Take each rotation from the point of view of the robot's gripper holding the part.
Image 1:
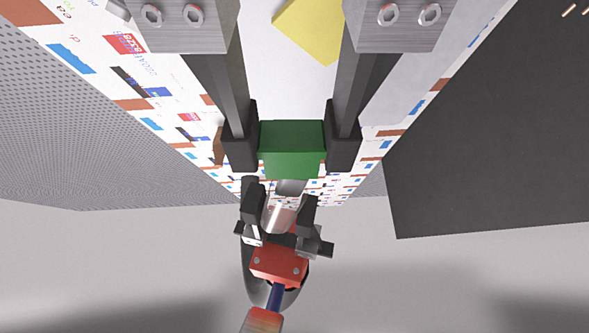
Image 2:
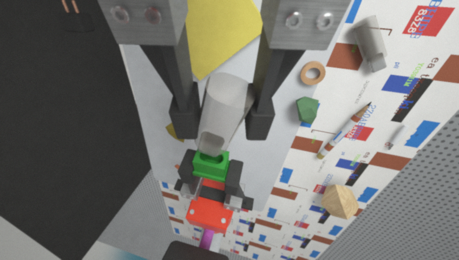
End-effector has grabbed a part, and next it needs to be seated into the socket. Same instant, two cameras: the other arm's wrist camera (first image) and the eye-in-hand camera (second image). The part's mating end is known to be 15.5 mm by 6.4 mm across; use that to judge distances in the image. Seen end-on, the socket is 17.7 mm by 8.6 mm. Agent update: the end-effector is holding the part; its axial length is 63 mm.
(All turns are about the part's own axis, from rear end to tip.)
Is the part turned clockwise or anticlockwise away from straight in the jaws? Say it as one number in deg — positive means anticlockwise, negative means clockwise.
-15.0
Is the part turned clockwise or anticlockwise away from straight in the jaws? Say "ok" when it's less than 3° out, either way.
clockwise
